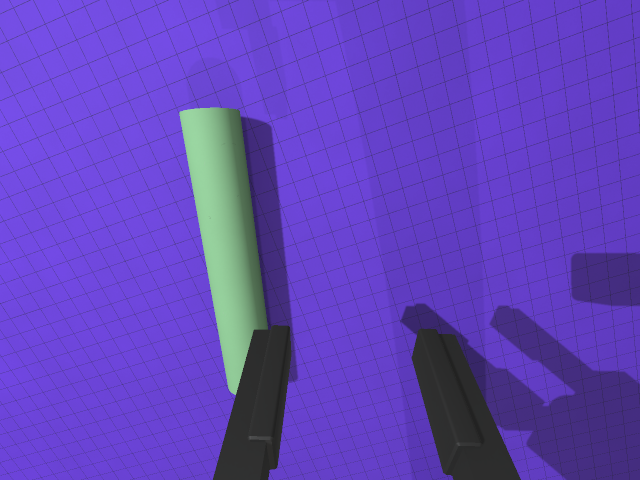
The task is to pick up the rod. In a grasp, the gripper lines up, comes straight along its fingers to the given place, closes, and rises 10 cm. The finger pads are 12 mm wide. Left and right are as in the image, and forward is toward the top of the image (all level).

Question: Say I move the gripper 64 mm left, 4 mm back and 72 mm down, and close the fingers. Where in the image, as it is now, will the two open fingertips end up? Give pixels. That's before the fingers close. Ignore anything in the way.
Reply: [193, 271] and [266, 272]

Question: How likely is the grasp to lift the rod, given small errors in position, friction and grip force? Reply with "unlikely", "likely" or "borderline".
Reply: borderline
